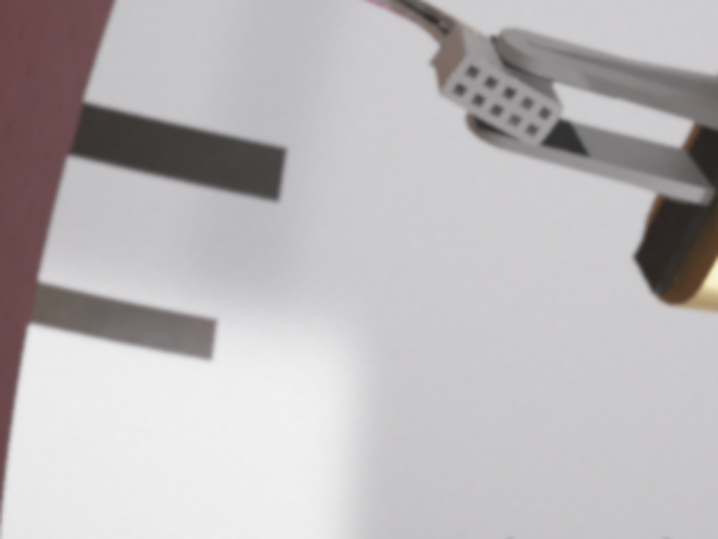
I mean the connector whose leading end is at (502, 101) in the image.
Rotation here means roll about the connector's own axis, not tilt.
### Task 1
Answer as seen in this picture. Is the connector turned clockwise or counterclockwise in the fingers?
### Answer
Clockwise
